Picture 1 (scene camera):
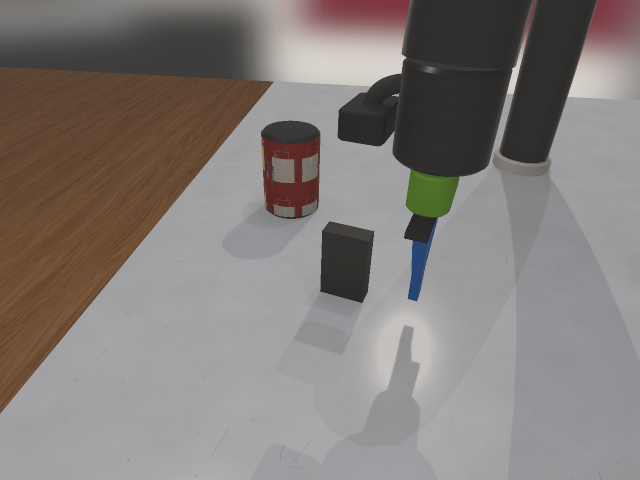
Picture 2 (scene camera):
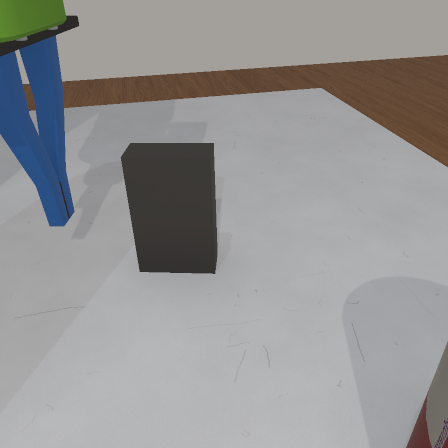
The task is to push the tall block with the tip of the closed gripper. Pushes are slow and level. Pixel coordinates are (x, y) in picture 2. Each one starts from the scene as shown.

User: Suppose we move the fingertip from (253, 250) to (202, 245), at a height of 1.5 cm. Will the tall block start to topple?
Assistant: No.

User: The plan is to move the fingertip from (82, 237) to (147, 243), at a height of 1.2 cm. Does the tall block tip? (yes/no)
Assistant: no

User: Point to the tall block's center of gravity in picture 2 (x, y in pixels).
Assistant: (174, 211)
